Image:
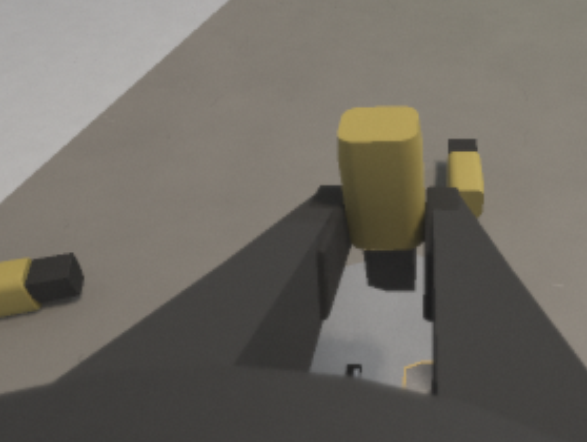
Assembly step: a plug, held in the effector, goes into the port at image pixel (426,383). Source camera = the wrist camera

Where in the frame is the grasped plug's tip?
(392, 272)
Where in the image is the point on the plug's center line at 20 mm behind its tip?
(387, 211)
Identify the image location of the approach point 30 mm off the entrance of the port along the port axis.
(428, 319)
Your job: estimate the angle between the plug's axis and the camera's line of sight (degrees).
45.9
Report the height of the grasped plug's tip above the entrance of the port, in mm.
41.6
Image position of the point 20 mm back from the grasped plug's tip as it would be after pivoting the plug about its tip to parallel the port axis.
(390, 213)
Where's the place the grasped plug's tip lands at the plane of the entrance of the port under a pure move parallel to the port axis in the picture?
(396, 366)
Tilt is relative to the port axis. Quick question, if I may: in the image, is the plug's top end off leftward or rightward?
It is off 2.4° leftward.
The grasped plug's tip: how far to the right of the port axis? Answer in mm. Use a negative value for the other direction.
-9.0
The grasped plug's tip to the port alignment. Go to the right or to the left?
right
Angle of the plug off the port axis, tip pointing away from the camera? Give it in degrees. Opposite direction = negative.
-2.5
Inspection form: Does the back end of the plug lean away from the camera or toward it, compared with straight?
The back end leans 2.5° away from the camera.
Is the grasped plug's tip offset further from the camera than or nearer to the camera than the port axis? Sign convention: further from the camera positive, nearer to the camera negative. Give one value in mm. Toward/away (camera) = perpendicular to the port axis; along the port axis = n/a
5.9
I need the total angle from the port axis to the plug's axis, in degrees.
3.5
